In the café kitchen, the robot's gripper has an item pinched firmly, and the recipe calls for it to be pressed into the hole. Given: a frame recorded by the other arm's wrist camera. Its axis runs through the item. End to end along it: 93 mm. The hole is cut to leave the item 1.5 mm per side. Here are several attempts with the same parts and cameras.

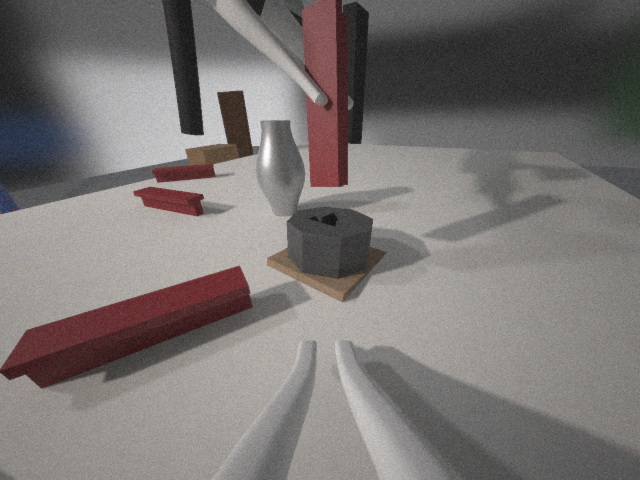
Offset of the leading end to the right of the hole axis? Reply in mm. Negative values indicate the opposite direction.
0.3
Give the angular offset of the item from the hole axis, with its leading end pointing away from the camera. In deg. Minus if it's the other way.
-9.0
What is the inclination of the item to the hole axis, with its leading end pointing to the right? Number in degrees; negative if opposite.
4.2
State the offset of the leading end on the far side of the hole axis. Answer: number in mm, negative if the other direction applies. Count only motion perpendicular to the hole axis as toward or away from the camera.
-8.9
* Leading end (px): (333, 185)
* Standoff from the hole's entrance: 26.0 mm

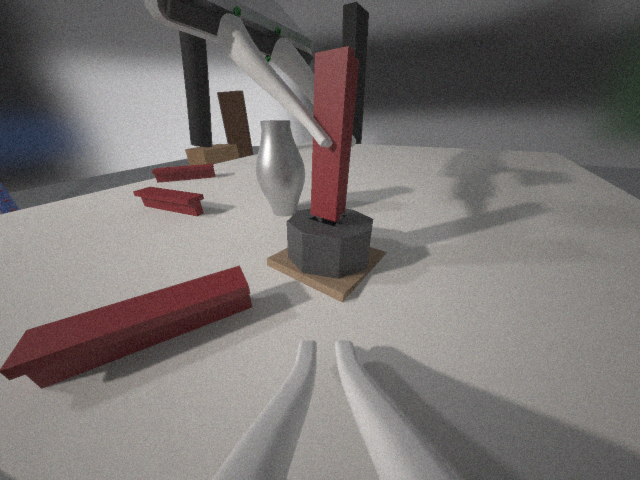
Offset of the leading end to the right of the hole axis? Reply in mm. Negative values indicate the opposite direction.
0.0
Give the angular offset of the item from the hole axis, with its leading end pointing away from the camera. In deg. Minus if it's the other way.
-1.2
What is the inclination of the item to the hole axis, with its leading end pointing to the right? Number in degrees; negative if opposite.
-0.9
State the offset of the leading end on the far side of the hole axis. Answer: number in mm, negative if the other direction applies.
-2.4
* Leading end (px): (331, 214)
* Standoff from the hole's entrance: 3.9 mm

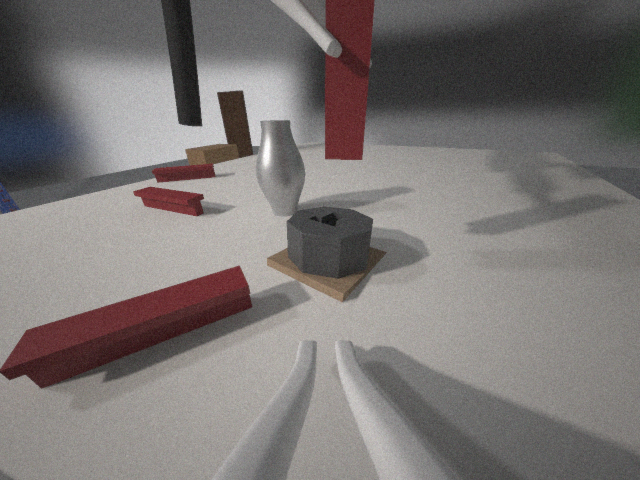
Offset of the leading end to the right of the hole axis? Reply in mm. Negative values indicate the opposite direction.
6.6
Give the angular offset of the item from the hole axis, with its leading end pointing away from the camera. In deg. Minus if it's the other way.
2.9
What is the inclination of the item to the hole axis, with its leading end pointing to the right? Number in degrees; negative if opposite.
1.7
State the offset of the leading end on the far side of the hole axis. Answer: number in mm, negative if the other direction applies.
-10.6
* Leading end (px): (344, 156)
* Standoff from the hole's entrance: 44.5 mm

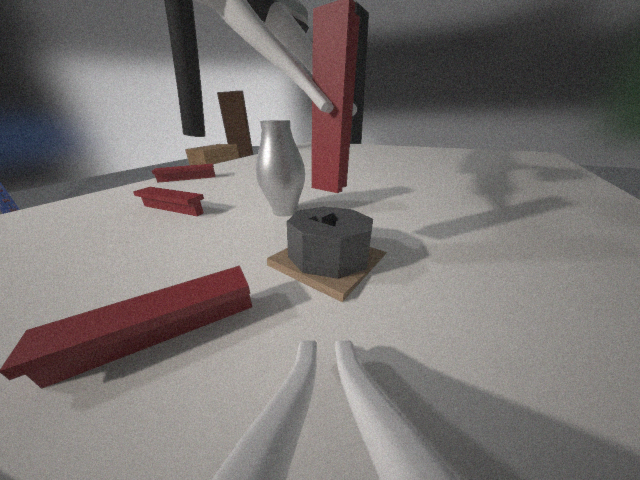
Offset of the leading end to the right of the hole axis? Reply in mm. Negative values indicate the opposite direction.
0.0
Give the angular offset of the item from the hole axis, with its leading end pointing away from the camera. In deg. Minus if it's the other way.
0.0
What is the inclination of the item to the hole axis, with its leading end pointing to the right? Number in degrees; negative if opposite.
0.0
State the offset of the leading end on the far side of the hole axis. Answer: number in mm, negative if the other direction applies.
0.0
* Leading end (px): (332, 187)
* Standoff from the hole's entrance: 22.6 mm
